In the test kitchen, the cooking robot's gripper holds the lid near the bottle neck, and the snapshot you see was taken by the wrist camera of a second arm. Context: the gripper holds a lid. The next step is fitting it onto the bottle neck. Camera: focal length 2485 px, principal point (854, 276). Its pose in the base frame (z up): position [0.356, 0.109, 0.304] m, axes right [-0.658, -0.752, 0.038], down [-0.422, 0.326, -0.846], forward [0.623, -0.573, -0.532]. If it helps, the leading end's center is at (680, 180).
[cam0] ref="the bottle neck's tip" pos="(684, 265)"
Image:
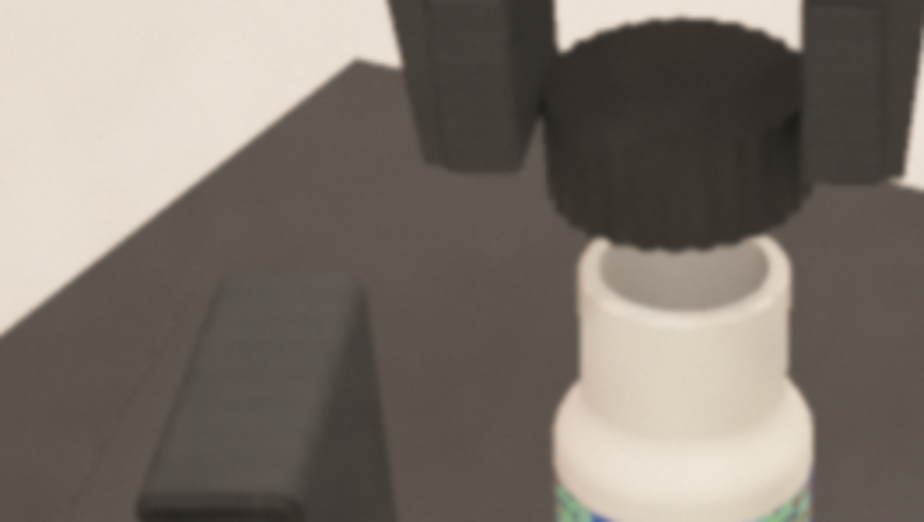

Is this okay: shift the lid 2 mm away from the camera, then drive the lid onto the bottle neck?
No. Tilt the lid's rear end 2° right, pivoting on its leading end. Then make that move, and guide it straight on.
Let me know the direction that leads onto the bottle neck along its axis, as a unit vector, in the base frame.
[0.00, 0.00, -1.00]
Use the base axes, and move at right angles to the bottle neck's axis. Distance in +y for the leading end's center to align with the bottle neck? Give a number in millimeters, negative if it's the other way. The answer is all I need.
-1
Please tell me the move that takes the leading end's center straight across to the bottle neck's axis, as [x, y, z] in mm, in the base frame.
[1.3, -1.5, 0.0]
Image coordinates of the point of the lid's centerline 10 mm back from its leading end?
(676, 92)
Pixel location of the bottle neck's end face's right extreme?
(785, 265)
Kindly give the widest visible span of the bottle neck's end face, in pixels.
202 px
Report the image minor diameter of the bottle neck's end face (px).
107 px
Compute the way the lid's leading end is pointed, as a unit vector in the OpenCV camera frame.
[0.00, 0.83, 0.56]
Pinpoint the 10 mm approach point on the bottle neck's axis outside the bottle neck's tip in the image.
(684, 180)
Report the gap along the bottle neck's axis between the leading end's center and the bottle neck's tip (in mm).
11 mm
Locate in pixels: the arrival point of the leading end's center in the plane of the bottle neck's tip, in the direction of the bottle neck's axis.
(680, 275)
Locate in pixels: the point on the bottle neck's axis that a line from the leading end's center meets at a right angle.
(684, 170)
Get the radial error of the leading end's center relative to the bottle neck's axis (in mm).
2 mm
